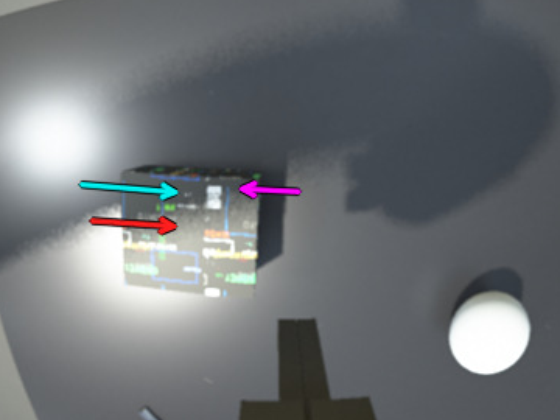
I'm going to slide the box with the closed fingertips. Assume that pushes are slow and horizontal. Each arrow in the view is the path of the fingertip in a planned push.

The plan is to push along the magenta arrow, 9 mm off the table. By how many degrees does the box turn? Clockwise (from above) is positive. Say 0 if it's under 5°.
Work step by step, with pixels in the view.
The push goes from (298, 191) to (242, 188).
In the view, it goes mostly left.
The center of mass is at (194, 226). Projected to the push's height, it's at (198, 221).
The push's line passes above the center of mass.
Pushing left, above the center of mass, turns it counterclockwise.
Answer: -11
